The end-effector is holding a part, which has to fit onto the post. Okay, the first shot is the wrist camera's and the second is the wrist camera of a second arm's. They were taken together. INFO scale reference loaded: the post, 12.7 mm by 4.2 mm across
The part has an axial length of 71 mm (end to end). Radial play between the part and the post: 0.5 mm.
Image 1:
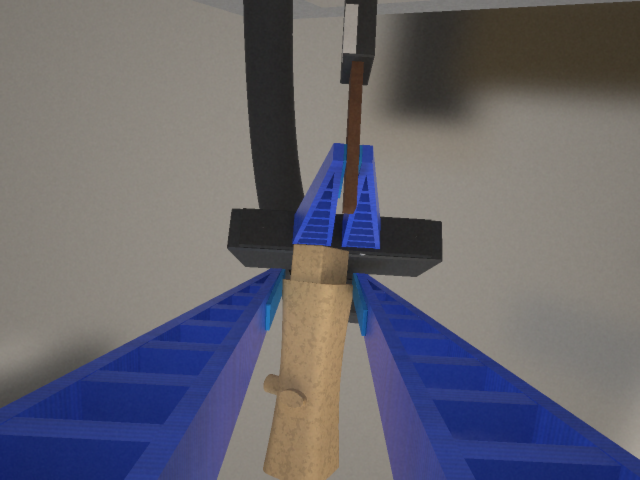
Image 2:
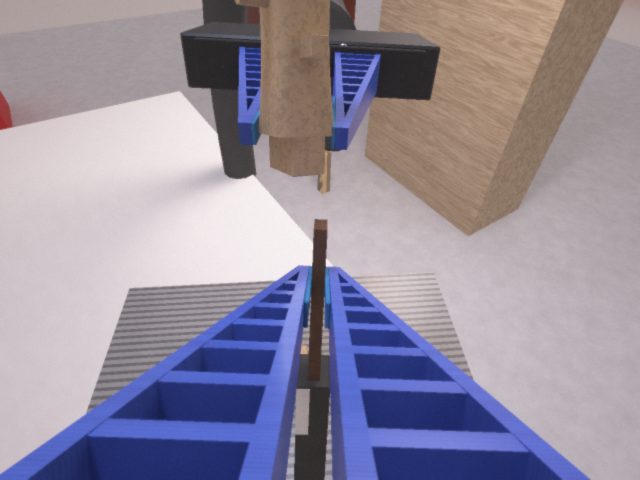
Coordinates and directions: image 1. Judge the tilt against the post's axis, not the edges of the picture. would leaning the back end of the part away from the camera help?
no
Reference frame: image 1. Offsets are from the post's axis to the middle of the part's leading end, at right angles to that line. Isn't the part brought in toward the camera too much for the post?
Yes
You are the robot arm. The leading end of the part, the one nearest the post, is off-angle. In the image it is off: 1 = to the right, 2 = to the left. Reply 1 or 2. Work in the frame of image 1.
1
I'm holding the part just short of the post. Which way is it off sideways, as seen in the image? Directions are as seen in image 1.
Left.
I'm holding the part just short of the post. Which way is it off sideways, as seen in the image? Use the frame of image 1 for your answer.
Left.
